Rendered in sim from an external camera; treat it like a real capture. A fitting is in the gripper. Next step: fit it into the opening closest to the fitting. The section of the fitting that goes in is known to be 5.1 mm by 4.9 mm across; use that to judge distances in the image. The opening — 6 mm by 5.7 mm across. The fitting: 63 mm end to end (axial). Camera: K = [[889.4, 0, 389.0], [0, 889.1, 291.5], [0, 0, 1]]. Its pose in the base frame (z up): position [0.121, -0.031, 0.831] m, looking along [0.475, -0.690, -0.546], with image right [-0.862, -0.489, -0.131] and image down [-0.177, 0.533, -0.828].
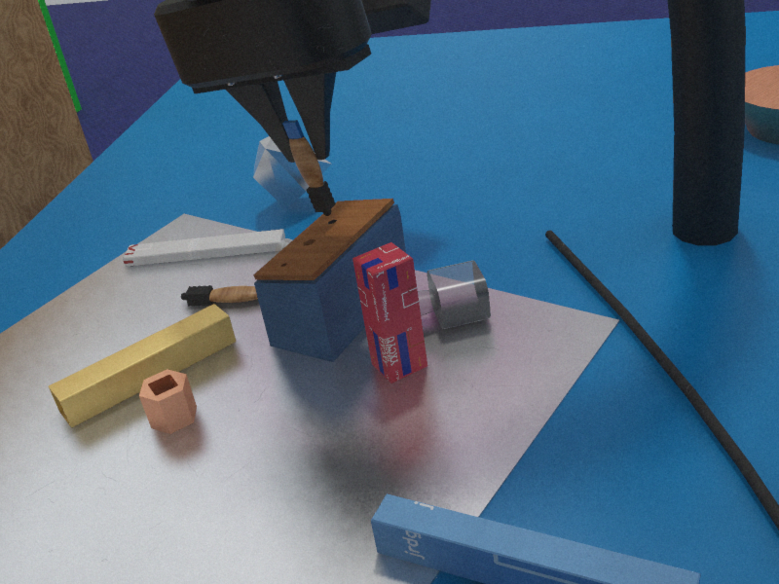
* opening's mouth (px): [332, 221]
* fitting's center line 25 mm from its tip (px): [313, 179]
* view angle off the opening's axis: 69°
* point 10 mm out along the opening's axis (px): [326, 207]
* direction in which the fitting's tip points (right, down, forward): [0.31, 0.79, 0.54]
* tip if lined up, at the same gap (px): [329, 213]
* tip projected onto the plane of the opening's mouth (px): [331, 222]
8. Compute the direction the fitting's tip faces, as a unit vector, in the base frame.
[-0.15, -0.10, -0.98]
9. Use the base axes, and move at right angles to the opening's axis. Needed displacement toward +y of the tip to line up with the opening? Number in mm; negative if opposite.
-1.3
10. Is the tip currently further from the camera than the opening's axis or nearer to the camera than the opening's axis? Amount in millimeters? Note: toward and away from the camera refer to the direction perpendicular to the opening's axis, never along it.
1.0 mm nearer
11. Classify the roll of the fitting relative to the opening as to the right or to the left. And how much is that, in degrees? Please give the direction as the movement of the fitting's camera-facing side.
Hard to tell from this view: somewhere between 10° left and 45° right. A closer look or another angle would help.
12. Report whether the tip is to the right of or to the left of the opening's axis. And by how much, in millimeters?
0.7 mm left
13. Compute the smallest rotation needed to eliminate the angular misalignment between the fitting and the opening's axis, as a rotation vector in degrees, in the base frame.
[6, 2, -1]
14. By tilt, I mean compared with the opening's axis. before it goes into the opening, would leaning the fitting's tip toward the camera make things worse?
no
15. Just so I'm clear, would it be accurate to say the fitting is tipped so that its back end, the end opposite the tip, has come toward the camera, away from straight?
Yes
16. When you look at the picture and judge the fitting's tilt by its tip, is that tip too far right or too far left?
The tip is too far right.
